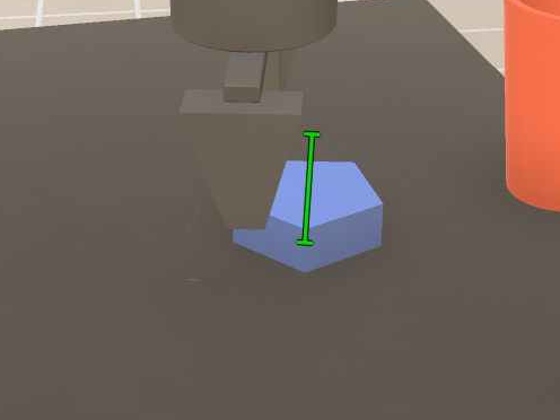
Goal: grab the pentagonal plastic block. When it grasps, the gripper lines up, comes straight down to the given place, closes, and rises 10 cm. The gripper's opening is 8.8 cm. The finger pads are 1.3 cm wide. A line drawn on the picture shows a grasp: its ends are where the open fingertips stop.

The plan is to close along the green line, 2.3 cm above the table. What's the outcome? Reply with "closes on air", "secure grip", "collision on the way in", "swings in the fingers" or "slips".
closes on air
